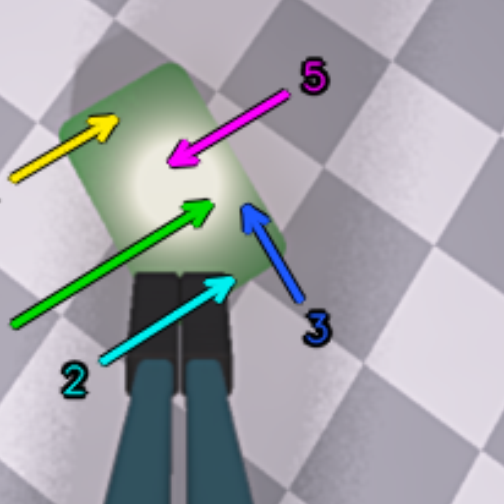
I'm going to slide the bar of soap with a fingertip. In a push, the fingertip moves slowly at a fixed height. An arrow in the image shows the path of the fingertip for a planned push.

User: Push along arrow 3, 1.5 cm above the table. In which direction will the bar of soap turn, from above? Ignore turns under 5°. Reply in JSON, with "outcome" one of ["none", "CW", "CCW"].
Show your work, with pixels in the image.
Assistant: The push goes from (299, 299) to (246, 208).
In the image, it goes mostly up.
The center of mass is at (171, 189).
The push's line passes right of the center of mass.
Pushing up, right of the center of mass, turns it counterclockwise.
Answer: {"outcome": "CCW"}
